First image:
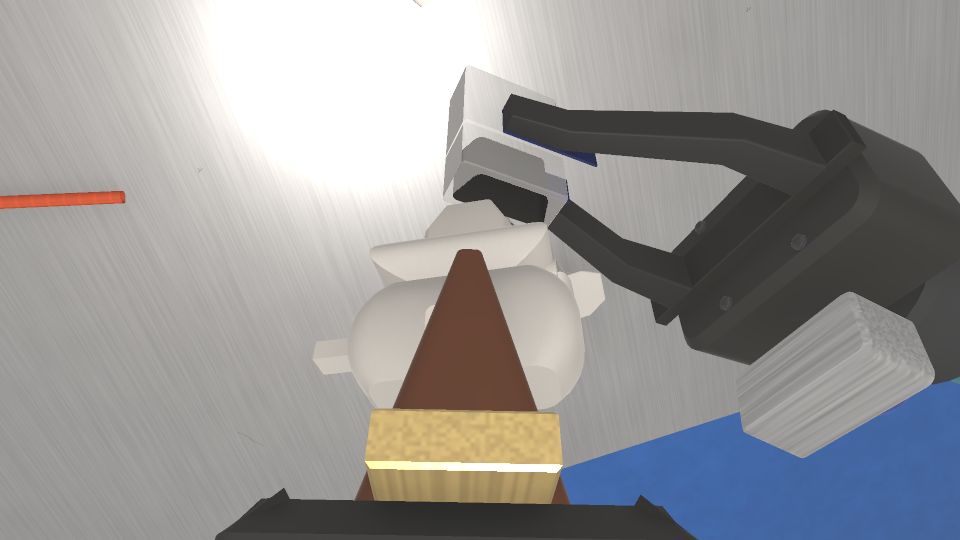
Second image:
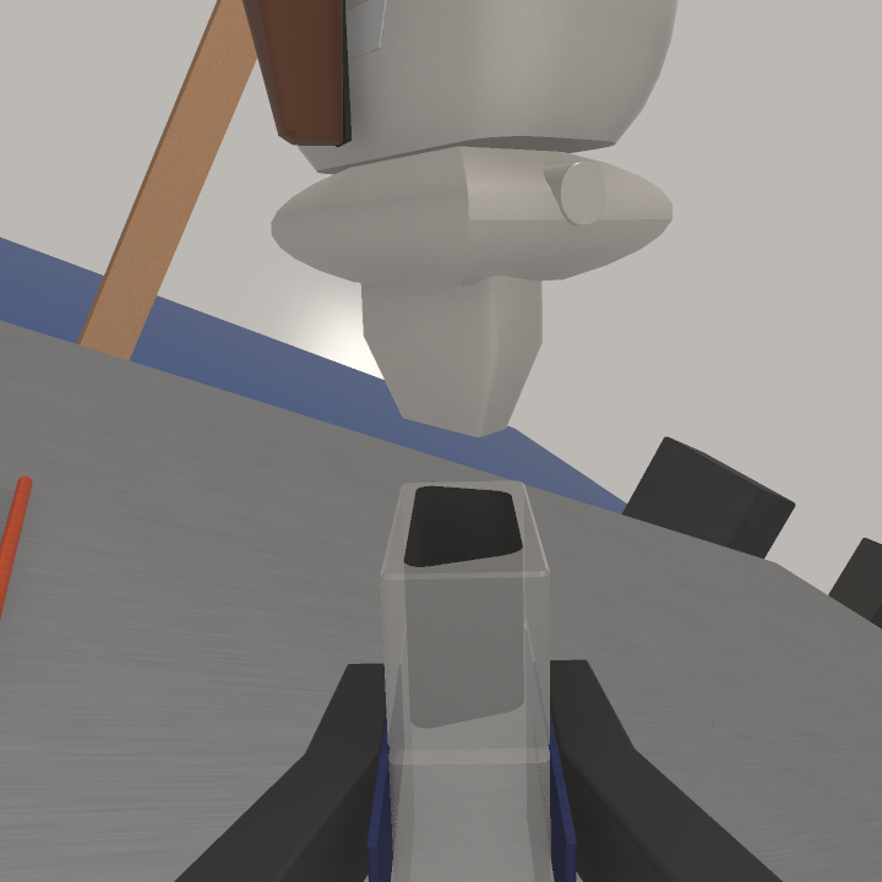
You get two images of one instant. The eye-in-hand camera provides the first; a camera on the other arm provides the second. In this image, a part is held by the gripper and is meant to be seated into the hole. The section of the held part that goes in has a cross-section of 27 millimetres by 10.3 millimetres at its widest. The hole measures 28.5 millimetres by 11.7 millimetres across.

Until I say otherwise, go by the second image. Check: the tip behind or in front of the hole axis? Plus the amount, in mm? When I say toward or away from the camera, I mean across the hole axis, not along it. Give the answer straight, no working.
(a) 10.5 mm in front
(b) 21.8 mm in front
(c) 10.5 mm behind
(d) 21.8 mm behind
c
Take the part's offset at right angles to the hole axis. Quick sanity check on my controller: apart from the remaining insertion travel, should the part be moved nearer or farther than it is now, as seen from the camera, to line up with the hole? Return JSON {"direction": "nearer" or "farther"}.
{"direction": "nearer"}
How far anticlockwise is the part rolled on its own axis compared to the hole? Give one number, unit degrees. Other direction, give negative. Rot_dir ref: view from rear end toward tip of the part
36
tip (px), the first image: (470, 210)
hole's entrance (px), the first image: (505, 199)
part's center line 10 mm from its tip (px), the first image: (469, 237)
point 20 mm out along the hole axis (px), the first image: (507, 251)
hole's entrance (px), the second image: (463, 519)
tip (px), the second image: (457, 423)
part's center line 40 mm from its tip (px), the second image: (448, 65)
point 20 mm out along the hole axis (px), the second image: (459, 337)
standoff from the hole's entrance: 8.7 mm
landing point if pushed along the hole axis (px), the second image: (458, 493)
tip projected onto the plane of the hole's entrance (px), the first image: (470, 189)
